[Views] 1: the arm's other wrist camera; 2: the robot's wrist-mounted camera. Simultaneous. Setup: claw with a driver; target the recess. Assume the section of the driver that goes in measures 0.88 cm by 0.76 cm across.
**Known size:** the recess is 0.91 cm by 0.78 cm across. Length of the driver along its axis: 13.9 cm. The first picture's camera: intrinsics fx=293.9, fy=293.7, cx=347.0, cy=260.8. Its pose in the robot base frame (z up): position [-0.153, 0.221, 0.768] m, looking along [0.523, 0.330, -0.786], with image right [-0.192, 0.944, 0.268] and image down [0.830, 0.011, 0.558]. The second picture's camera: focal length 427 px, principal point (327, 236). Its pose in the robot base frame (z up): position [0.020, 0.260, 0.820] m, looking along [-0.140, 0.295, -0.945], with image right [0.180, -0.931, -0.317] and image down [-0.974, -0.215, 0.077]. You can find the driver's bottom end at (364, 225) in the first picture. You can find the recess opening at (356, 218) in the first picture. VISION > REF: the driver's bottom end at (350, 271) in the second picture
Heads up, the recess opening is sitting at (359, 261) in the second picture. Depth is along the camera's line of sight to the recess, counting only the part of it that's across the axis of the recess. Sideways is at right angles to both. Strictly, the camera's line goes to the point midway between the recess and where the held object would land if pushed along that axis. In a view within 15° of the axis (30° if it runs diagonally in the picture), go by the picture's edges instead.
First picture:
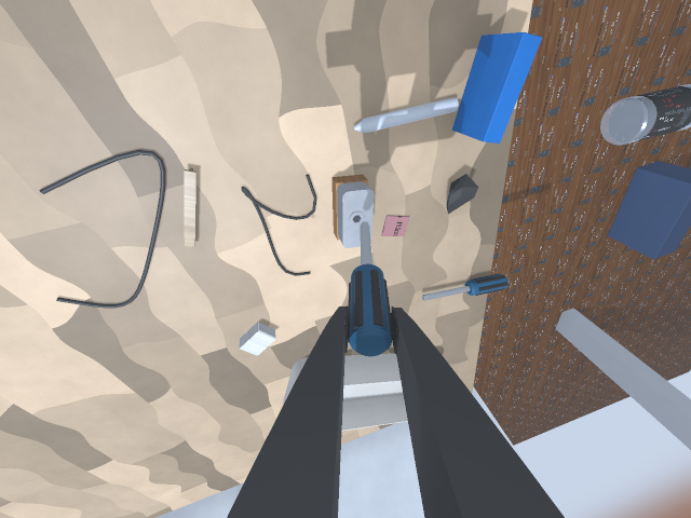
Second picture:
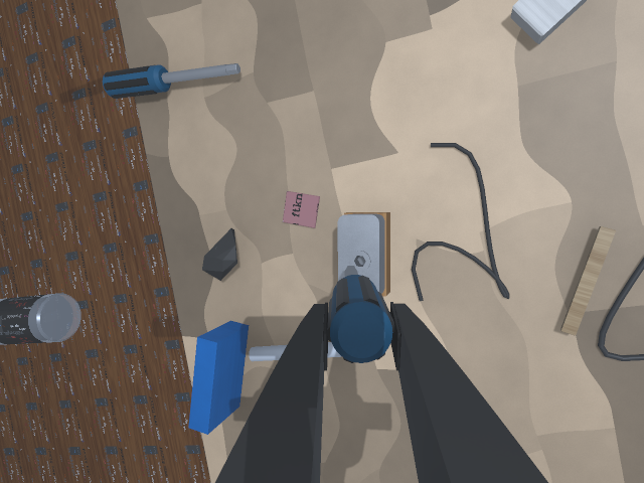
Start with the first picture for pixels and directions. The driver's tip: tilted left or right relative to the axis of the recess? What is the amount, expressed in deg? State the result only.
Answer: Right, 14.2°

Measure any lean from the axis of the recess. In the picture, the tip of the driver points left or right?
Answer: right

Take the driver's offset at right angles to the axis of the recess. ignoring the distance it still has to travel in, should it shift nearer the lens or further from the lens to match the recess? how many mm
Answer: further from the lens, 3 mm

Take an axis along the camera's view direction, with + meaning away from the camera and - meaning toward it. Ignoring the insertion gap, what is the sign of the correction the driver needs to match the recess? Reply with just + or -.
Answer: +

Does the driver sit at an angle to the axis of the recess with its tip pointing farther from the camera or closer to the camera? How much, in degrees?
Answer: Farther, 9.4°

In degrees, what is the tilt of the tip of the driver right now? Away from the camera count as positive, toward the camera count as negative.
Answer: +9.4°
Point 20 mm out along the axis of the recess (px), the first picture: (363, 228)
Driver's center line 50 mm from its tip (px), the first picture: (366, 255)
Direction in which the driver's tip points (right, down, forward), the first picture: [0.02, -0.57, 0.82]
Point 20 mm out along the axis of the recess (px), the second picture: (352, 264)
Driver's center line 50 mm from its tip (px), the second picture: (353, 285)
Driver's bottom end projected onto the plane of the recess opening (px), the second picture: (358, 266)
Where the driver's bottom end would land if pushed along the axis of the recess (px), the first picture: (357, 215)

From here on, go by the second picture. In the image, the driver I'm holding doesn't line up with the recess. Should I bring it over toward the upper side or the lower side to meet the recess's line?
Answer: upper

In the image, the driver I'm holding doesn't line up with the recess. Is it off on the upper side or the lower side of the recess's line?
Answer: lower
